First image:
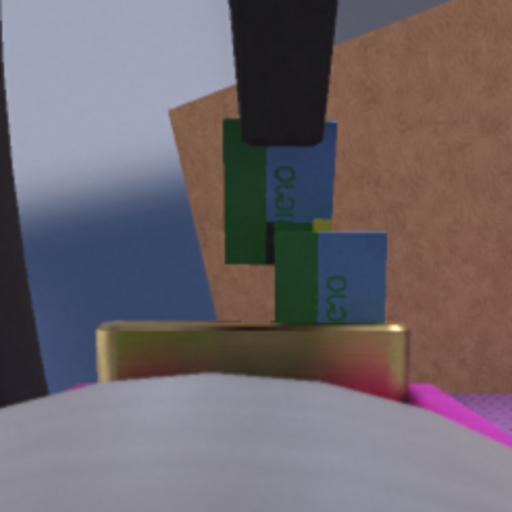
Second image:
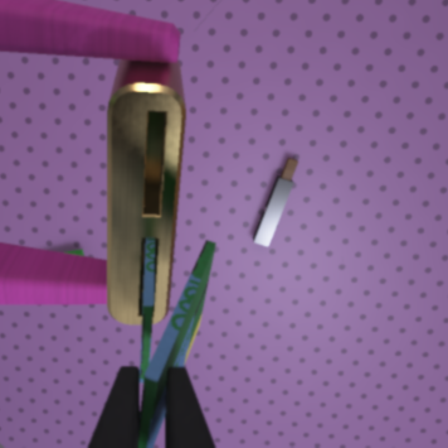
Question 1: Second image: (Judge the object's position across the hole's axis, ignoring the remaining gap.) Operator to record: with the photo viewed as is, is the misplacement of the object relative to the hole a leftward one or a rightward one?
Rightward
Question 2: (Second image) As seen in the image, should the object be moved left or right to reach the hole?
Left
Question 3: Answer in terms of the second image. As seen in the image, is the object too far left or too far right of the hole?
Too far right
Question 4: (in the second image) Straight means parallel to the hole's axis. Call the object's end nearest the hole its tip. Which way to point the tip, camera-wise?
Toward the camera.
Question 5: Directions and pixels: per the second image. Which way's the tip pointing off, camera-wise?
Away from the camera.
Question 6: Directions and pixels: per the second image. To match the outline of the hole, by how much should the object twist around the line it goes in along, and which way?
Anticlockwise, 2.6°.
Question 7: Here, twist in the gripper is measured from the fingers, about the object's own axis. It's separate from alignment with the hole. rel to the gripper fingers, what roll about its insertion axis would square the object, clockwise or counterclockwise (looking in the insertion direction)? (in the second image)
counterclockwise
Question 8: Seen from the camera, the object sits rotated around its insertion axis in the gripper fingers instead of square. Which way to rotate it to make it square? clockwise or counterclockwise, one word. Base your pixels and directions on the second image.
counterclockwise
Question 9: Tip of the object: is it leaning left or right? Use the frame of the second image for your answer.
Right.
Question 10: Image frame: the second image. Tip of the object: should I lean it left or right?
Left.
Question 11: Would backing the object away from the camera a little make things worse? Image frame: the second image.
Yes
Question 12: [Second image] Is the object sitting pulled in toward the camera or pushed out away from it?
Pushed out away from the camera, 22 mm.
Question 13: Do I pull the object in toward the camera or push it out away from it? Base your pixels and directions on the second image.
Pull it in toward the camera, 22 mm.
